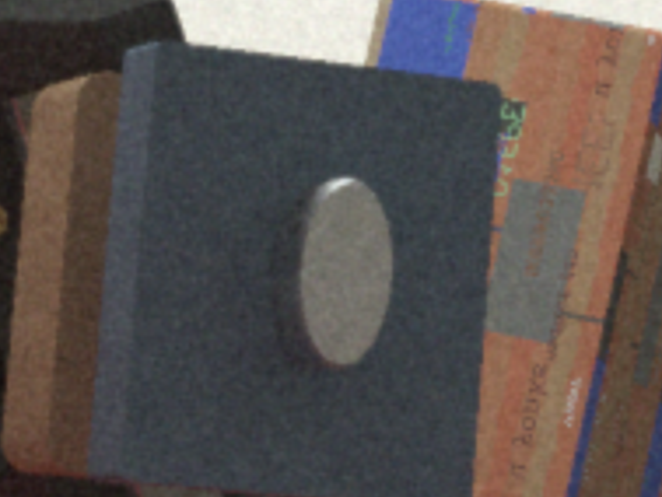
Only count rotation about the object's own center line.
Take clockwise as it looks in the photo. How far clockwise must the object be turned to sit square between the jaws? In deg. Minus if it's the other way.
-24
